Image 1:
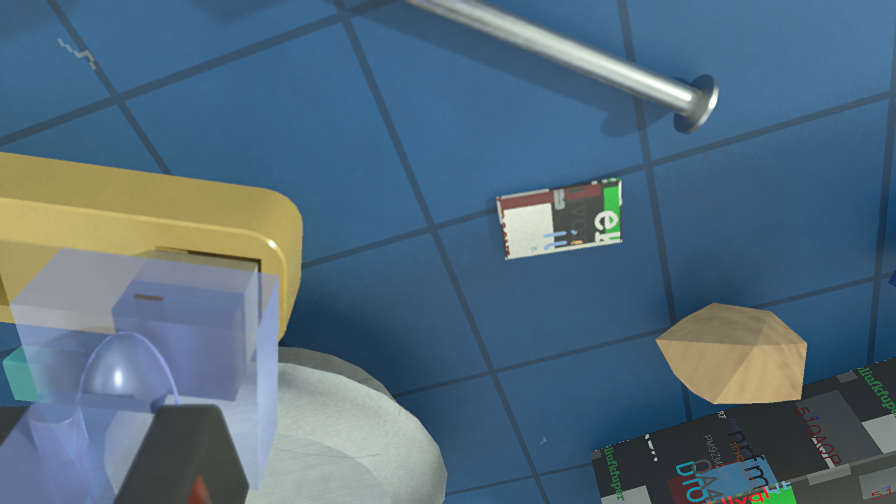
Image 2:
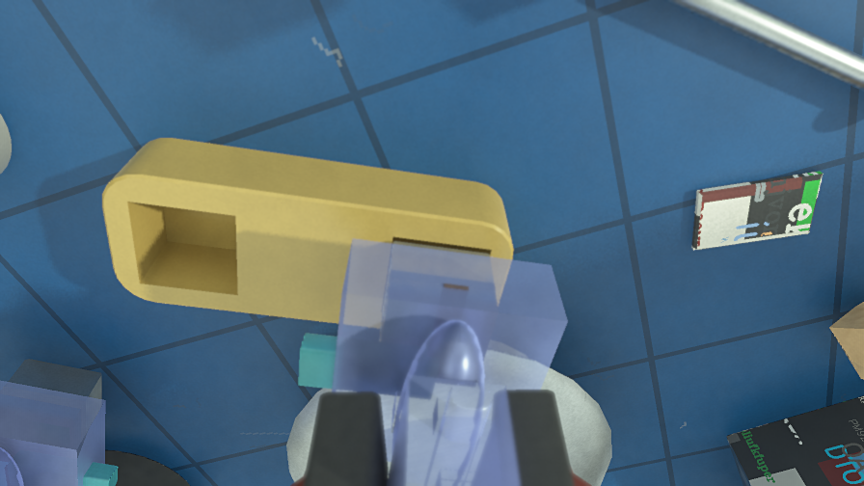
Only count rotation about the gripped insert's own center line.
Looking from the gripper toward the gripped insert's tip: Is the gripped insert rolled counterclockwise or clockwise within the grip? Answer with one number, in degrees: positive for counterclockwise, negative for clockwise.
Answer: -10.4

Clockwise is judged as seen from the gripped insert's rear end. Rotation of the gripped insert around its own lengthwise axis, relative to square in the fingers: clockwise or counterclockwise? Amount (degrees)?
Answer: clockwise, 10.4 degrees

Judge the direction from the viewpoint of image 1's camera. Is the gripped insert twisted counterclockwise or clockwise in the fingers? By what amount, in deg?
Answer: clockwise, 10.4 degrees
